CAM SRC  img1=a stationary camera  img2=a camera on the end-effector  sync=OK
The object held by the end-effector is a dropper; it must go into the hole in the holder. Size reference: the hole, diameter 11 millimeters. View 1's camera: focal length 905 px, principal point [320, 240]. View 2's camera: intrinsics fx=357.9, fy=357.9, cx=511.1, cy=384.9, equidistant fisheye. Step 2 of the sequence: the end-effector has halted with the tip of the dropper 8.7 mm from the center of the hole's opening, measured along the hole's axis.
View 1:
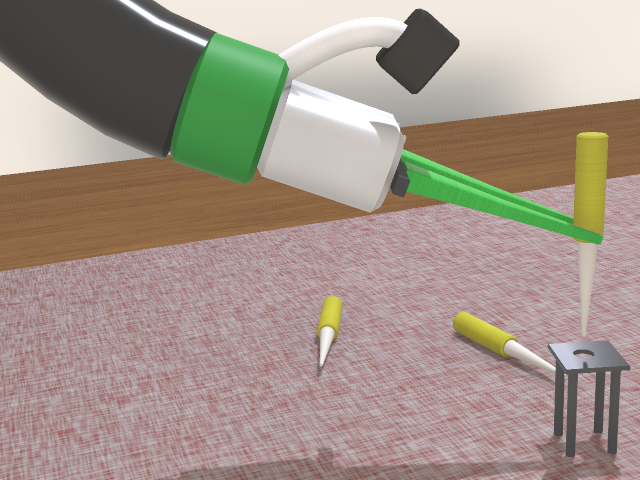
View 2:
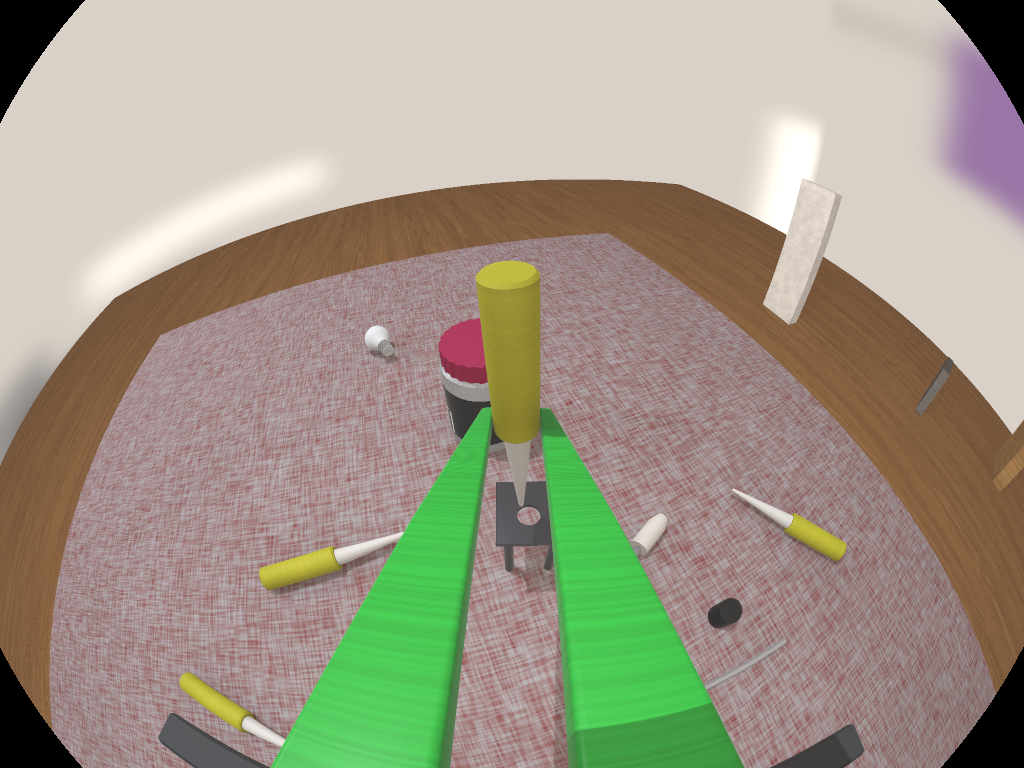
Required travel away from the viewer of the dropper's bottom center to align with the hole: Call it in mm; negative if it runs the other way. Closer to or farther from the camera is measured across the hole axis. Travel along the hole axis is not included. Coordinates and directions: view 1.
-4

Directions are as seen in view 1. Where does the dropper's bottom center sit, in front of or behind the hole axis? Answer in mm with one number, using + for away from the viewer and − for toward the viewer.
4

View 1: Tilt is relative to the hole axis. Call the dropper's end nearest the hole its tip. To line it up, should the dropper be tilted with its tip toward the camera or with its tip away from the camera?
Tilt it 2.6° with its tip away from the camera.

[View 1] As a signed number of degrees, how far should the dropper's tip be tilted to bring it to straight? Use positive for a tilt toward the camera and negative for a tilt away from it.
-2.6°

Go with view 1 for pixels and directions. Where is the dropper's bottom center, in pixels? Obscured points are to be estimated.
[583, 335]

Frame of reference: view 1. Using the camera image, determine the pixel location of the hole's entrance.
[583, 353]

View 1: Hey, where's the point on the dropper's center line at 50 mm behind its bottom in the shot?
[587, 244]

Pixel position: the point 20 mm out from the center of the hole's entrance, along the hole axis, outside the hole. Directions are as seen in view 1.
[584, 318]

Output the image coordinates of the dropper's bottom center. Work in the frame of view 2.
[521, 504]

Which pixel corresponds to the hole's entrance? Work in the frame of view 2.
[528, 514]

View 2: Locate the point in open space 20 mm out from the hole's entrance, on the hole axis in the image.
[530, 493]

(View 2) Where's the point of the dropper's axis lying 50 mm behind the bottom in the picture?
[517, 432]

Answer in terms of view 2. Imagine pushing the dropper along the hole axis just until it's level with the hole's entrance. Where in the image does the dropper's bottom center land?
[521, 513]

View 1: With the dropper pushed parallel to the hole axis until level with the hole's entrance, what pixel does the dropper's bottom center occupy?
[583, 350]
